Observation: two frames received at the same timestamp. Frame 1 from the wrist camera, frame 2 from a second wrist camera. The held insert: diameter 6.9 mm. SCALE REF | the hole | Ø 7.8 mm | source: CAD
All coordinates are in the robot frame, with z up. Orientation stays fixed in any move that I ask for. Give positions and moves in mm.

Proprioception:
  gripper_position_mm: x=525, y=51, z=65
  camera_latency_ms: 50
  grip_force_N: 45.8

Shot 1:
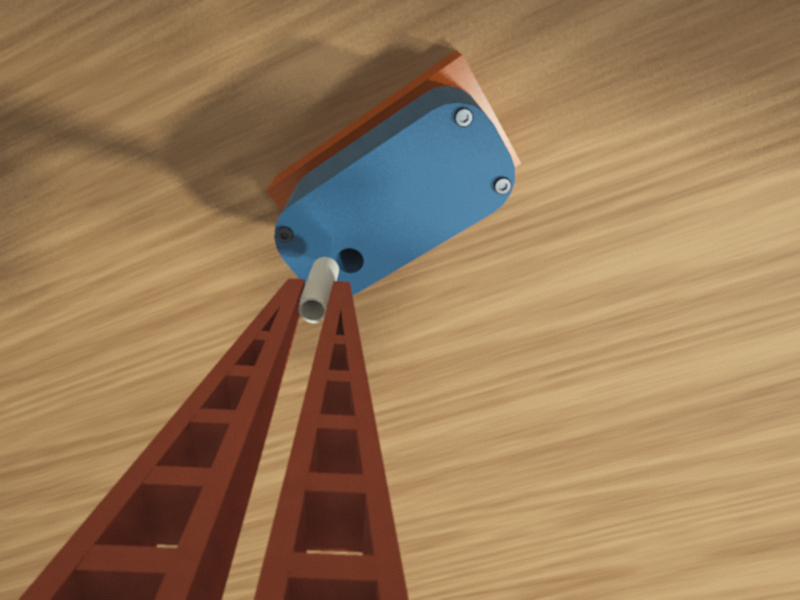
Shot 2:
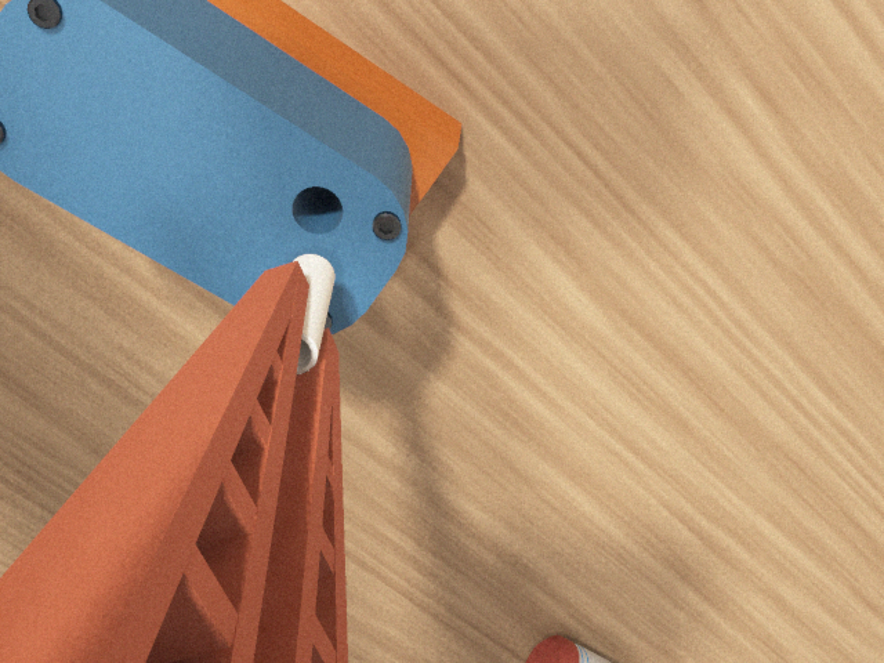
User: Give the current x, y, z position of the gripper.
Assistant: x=525, y=51, z=65
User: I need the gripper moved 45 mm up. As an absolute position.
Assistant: x=525, y=51, z=110
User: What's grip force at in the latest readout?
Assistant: 45.8 N
